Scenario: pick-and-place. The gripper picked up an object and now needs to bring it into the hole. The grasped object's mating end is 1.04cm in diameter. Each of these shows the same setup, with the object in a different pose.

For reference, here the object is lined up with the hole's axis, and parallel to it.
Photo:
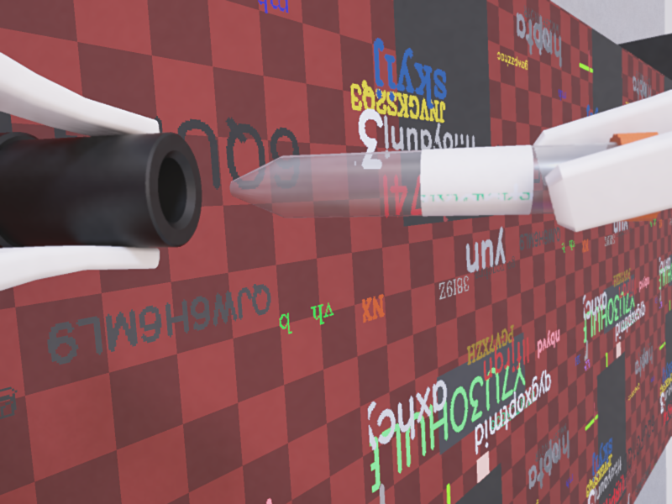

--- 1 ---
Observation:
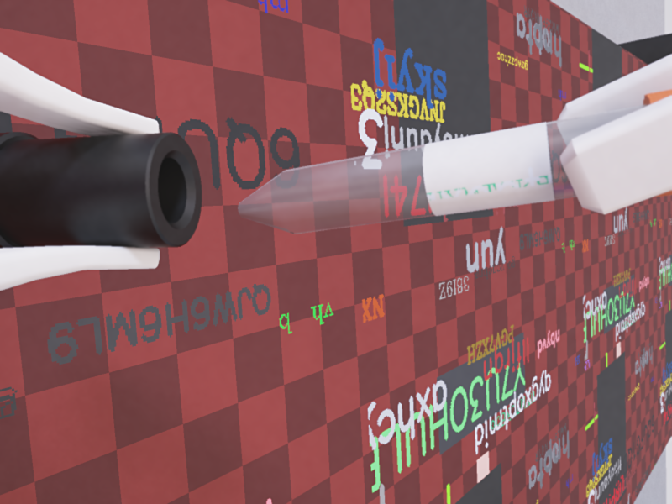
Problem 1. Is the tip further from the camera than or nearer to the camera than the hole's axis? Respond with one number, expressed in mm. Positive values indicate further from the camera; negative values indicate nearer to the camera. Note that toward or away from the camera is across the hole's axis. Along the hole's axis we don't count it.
-2.6
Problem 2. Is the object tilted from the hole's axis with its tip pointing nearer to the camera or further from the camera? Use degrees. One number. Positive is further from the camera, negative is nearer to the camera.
9.5
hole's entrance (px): (178, 190)

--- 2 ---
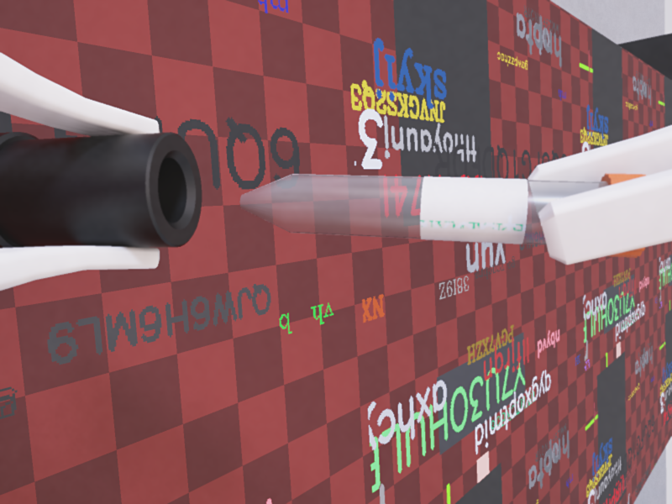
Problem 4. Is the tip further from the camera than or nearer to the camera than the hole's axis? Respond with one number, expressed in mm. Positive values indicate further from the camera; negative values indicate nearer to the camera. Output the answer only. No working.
5.0
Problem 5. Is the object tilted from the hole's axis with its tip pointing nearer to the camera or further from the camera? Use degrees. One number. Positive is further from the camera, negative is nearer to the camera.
0.4
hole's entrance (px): (178, 190)

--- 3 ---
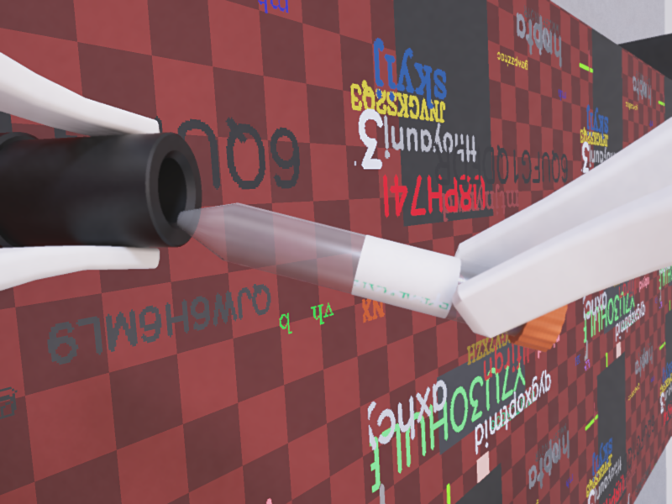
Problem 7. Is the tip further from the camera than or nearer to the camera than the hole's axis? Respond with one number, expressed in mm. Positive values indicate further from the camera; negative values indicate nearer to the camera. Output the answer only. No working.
-0.7
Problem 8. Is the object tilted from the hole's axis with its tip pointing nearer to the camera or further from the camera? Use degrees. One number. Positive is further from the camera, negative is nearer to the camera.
-7.0
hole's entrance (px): (178, 190)

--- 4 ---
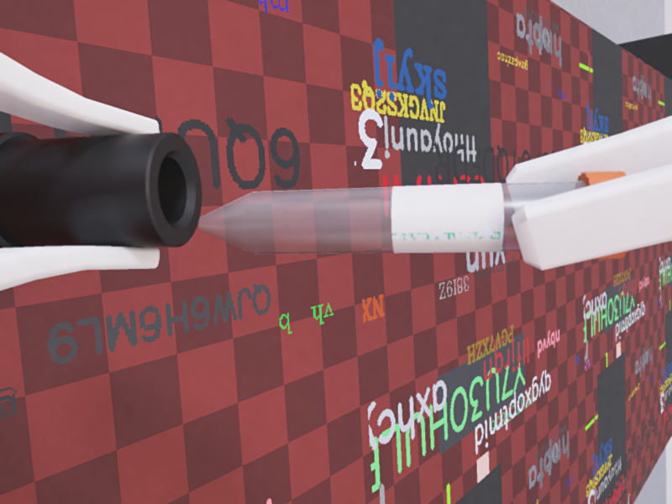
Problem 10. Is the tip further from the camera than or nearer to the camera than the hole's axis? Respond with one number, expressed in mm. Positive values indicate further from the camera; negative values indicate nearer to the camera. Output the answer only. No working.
-3.6
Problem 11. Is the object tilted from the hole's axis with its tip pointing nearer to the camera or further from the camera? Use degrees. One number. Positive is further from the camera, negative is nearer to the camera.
-2.4
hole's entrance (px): (178, 190)

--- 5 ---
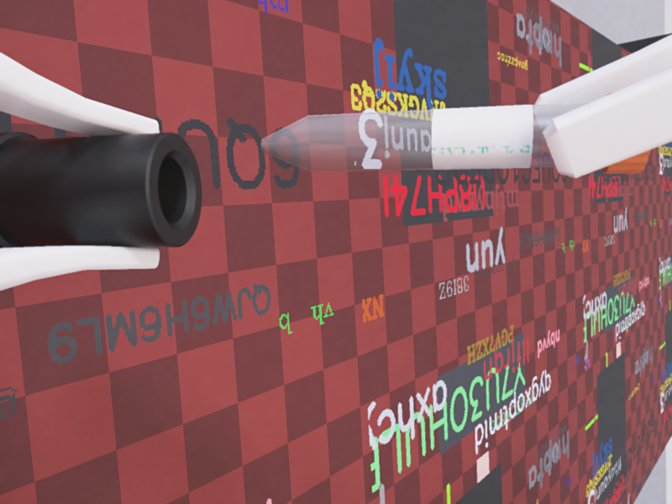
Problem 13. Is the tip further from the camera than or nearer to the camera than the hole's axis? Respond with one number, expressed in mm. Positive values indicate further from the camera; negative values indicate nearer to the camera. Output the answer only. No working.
13.5
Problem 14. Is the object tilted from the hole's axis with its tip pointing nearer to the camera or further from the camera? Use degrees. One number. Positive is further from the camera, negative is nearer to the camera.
2.3
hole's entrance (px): (178, 190)

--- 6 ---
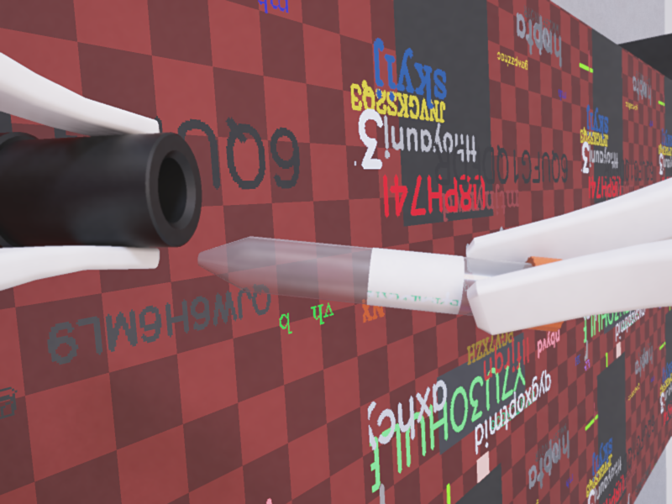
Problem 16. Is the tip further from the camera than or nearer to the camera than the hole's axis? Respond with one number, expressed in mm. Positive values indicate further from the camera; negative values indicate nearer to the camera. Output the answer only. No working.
7.3
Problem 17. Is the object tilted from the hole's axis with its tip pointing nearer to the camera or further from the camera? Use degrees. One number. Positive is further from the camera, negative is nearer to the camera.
-6.2
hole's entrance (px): (178, 190)

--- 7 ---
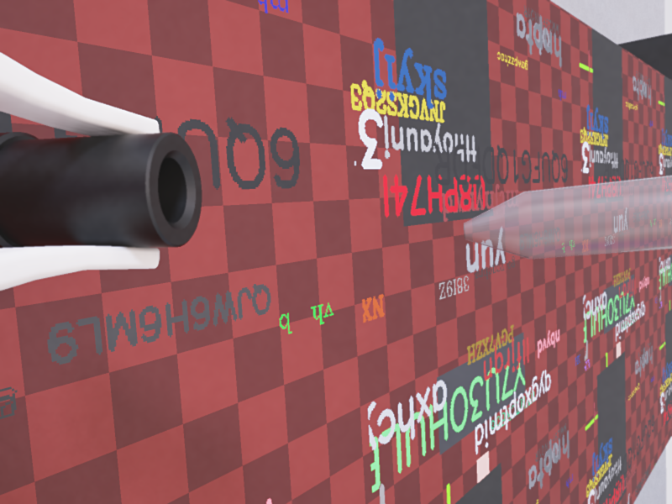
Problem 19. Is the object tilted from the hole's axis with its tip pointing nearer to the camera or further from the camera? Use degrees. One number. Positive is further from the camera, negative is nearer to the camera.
3.6
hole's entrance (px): (178, 190)
